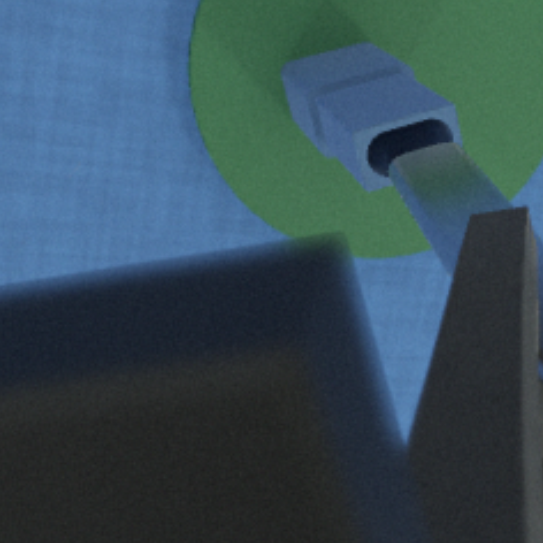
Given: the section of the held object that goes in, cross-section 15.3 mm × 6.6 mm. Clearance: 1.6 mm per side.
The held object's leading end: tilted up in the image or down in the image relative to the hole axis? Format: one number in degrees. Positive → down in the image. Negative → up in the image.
-3.0

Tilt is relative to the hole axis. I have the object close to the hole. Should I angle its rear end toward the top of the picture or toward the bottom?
Top

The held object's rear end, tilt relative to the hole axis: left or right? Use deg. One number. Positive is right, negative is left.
-4.0

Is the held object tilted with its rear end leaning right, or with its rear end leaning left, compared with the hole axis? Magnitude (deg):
Left, 4.0 degrees

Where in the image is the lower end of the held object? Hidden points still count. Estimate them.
(422, 158)

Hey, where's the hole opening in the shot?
(410, 147)

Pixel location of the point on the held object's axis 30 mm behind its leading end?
(462, 212)

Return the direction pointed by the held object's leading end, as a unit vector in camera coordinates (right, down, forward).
[-0.30, -0.35, 0.89]

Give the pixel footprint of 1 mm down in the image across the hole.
4.8

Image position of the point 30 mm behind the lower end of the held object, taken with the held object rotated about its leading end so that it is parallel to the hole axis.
(474, 202)

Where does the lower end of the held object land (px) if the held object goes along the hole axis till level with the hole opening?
(408, 146)

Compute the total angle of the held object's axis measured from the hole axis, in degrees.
5.0 degrees
